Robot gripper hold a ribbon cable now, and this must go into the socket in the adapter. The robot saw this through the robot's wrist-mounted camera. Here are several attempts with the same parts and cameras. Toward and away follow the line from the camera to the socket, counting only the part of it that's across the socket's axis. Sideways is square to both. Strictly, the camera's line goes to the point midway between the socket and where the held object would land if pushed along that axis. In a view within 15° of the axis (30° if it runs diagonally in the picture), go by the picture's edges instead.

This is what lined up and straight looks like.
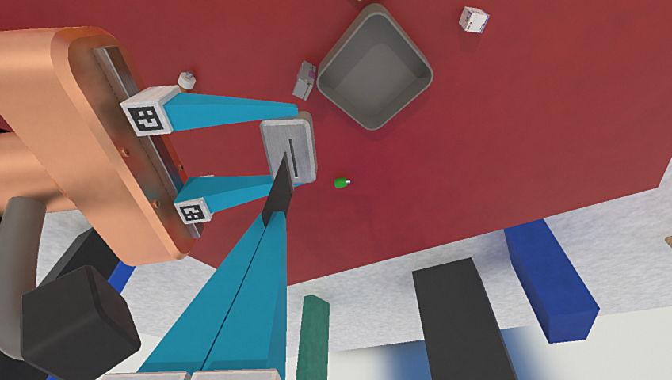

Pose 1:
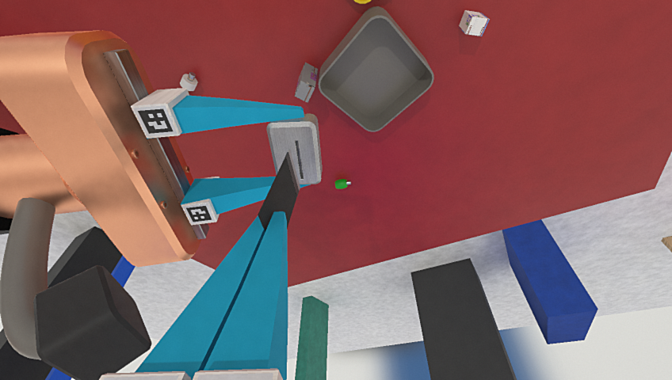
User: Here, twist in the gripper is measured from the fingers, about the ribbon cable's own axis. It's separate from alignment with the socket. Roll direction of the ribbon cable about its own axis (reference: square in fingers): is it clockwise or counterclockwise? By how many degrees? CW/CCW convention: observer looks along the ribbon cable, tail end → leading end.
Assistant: counterclockwise, 5°

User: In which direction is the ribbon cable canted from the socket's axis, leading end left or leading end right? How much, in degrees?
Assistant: right, 3°

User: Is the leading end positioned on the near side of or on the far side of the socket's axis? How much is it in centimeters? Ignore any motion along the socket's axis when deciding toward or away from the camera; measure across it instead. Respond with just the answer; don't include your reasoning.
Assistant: near side, 0.13 cm
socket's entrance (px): (299, 160)
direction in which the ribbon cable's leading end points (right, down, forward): [0.03, -0.59, 0.81]
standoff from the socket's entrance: 1.32 cm
